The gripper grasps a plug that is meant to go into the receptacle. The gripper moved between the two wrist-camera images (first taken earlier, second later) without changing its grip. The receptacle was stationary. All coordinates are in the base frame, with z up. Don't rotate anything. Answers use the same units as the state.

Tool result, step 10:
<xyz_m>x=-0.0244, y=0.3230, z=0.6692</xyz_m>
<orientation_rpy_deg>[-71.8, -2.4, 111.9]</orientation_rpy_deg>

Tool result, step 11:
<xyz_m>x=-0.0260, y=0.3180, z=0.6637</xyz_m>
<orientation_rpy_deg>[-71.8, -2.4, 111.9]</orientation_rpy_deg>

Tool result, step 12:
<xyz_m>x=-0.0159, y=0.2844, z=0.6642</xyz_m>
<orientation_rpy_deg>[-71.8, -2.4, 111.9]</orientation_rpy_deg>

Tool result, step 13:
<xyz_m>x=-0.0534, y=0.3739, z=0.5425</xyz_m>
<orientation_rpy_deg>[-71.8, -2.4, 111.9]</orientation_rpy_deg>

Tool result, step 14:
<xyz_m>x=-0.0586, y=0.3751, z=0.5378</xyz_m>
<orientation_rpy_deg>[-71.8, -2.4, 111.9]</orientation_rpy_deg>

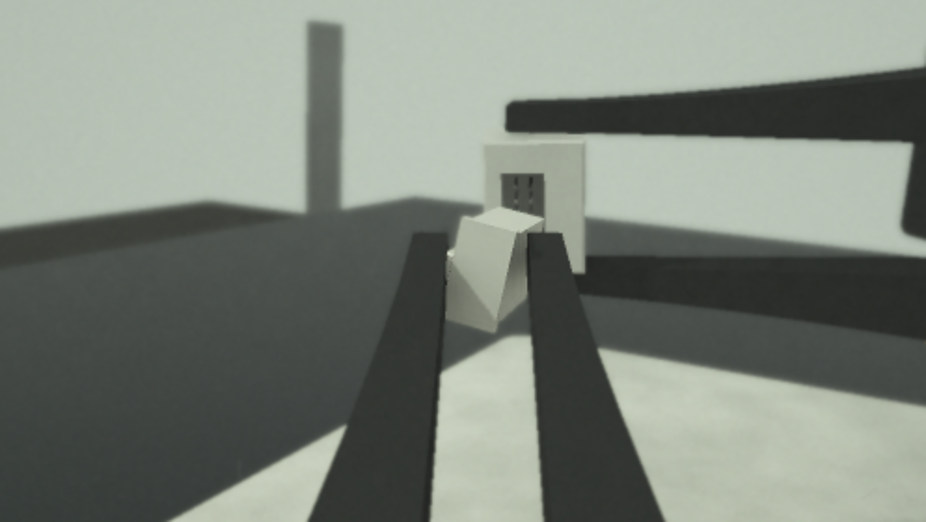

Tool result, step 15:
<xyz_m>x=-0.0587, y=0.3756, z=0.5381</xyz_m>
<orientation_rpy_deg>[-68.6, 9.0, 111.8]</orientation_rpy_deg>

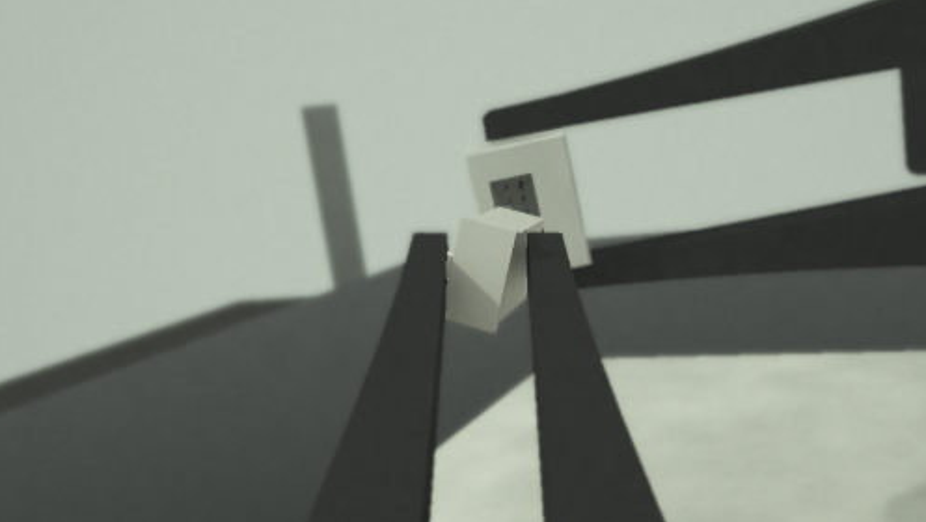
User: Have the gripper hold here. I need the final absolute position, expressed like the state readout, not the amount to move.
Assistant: x=-0.0587, y=0.3756, z=0.5381
